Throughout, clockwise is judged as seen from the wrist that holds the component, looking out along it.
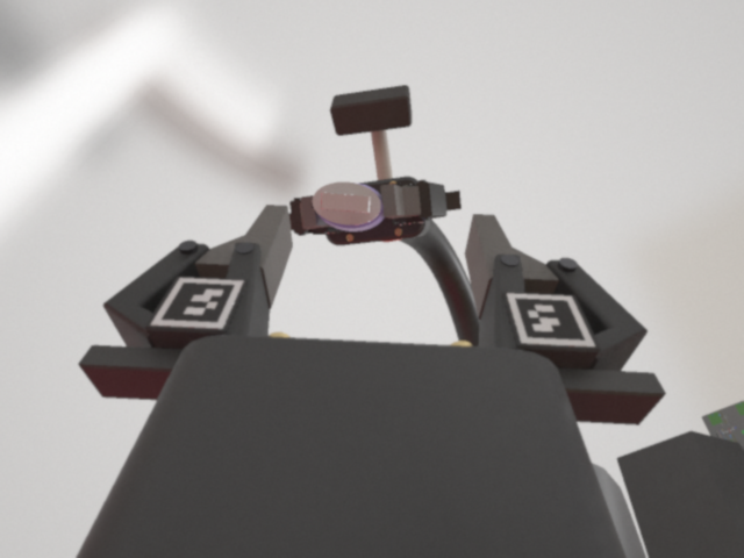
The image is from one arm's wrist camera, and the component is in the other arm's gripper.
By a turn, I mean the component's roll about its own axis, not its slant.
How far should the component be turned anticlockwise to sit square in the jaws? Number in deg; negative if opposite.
-12
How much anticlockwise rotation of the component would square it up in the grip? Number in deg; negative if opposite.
-12
